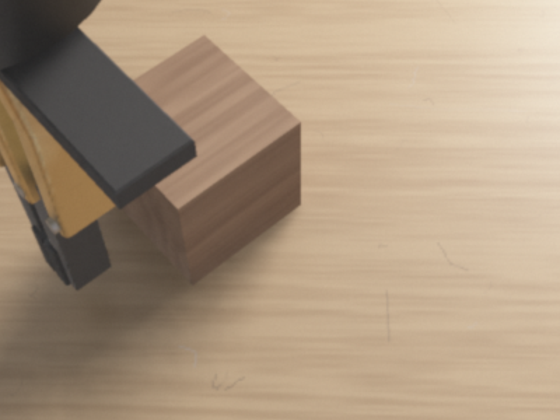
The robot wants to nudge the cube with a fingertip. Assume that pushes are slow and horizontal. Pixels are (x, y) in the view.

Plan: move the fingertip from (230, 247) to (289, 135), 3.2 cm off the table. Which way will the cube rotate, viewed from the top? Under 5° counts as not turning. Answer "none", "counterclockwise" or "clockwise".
counterclockwise

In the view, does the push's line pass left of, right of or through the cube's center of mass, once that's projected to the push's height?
Right of it

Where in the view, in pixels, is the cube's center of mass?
(198, 160)

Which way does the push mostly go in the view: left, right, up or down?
up
